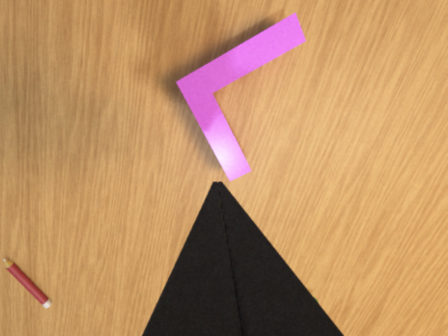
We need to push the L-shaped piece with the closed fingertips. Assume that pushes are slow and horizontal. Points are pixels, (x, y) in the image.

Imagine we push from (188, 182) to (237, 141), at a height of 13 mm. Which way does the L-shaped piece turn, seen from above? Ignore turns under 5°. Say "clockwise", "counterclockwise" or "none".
counterclockwise
